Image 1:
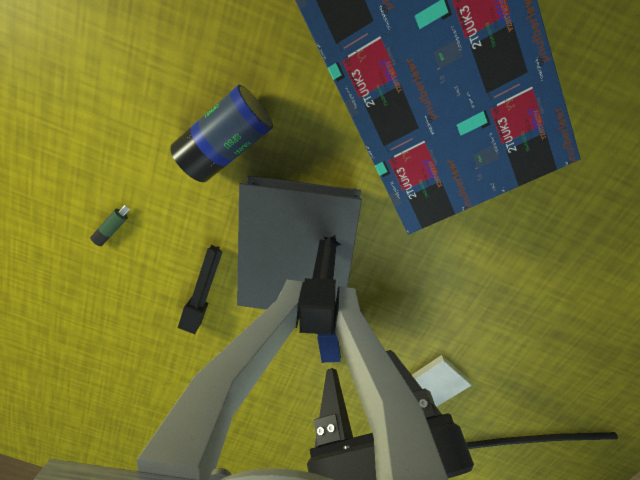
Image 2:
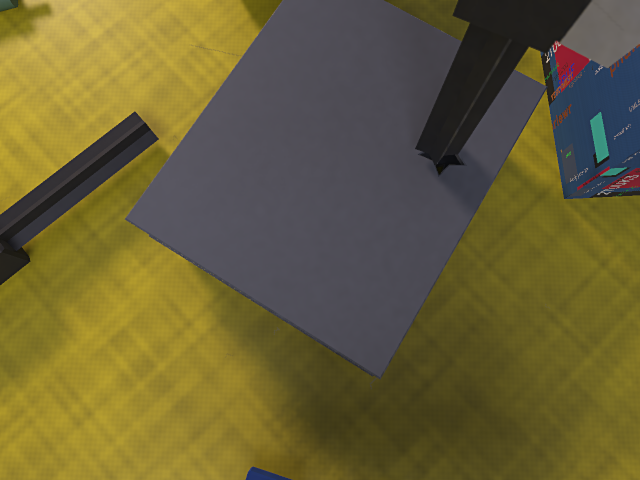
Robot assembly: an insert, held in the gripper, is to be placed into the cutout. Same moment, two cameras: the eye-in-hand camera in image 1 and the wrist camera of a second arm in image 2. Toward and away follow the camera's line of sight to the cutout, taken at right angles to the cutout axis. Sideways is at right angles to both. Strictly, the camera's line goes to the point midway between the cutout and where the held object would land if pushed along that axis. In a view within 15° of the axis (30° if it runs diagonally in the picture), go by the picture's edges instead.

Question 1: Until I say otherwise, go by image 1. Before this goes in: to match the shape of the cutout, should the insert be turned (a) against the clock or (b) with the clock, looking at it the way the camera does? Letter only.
b
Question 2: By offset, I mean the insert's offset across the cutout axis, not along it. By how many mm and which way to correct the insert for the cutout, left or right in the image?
3 mm right
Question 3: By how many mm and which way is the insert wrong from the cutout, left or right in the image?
3 mm left
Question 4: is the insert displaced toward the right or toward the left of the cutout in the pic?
toward the left
